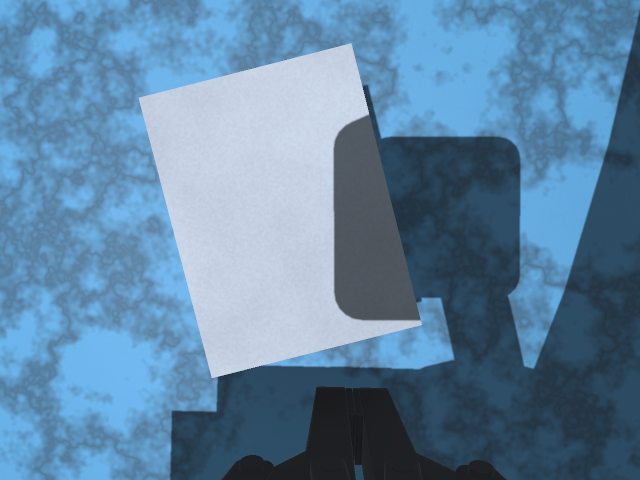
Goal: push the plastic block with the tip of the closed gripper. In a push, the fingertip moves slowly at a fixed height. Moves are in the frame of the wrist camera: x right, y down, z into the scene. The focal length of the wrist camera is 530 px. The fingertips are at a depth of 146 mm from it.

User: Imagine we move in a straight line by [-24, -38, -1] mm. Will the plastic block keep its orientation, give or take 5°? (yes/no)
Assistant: no

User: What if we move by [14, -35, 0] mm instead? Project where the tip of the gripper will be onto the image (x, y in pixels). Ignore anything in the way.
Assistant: [402, 284]

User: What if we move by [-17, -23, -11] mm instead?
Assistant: [287, 332]

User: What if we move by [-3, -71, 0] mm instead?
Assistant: [340, 153]

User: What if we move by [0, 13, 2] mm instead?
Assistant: [350, 453]
